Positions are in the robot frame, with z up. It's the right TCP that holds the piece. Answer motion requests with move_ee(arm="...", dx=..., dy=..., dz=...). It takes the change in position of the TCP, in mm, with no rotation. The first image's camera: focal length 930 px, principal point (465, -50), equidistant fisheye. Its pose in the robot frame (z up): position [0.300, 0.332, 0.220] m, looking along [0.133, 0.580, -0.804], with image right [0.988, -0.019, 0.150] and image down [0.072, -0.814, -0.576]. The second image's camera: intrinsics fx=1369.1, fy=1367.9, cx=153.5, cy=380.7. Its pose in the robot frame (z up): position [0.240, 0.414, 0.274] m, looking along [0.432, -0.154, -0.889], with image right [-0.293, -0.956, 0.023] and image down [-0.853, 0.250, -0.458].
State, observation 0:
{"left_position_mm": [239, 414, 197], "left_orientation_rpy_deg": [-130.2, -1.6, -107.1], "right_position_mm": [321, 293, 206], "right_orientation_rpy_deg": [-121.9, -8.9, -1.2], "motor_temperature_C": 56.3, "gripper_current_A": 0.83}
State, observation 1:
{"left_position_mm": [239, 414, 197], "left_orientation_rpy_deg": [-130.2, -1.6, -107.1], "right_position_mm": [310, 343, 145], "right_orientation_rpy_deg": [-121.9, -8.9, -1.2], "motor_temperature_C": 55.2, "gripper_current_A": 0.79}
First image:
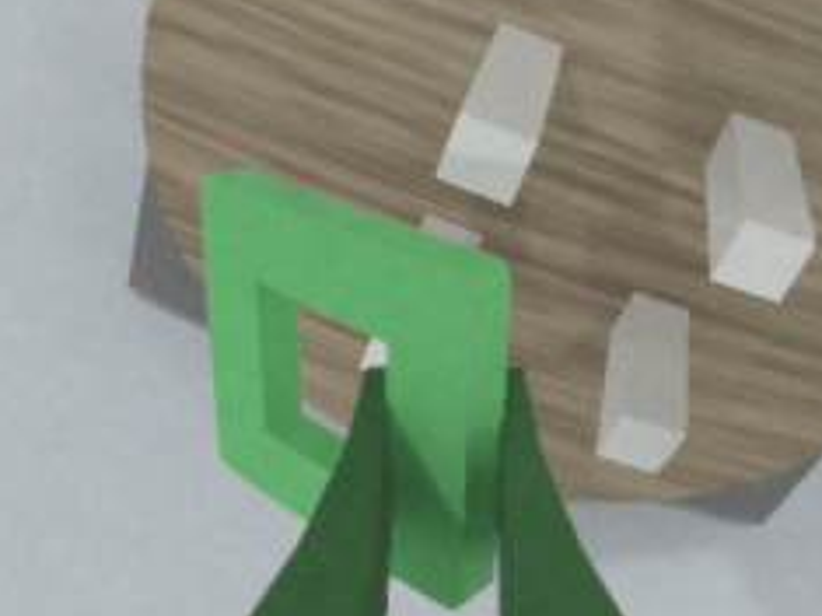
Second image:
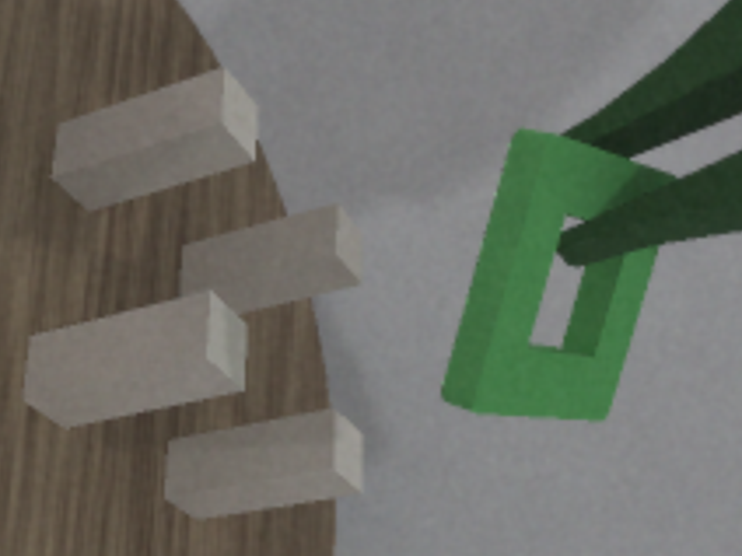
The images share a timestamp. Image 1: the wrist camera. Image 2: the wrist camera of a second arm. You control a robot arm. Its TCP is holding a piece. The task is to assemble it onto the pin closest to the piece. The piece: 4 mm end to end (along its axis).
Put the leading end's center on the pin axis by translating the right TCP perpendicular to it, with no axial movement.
move_ee(arm="right", dx=3, dy=-3, dz=-2)

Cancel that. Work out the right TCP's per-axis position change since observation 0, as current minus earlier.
[-11, 50, -61]

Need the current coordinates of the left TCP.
[239, 414, 197]

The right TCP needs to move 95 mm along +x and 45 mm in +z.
move_ee(arm="right", dx=95, dy=0, dz=45)
